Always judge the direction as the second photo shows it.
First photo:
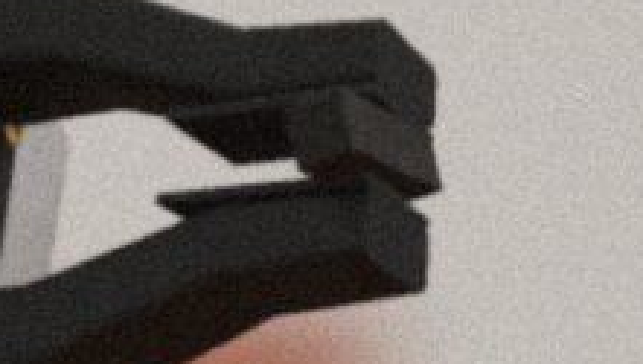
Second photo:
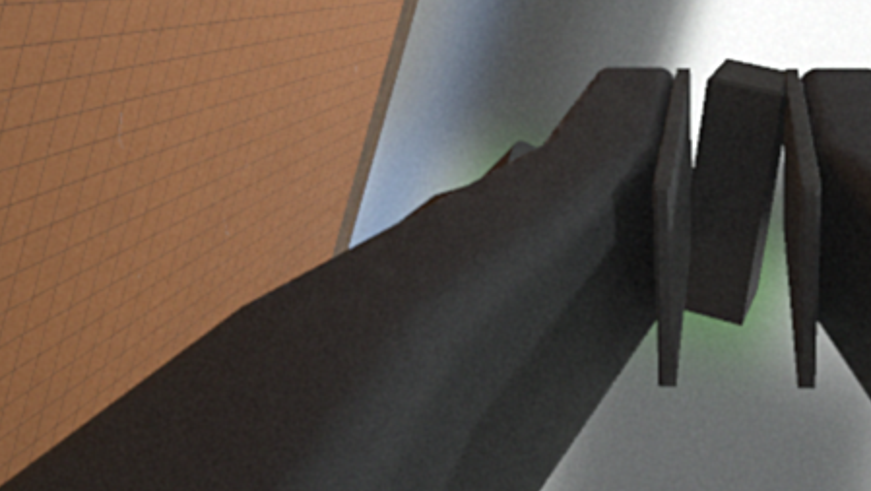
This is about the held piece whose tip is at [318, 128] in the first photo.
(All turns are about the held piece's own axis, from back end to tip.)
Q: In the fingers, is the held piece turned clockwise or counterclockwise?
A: Clockwise
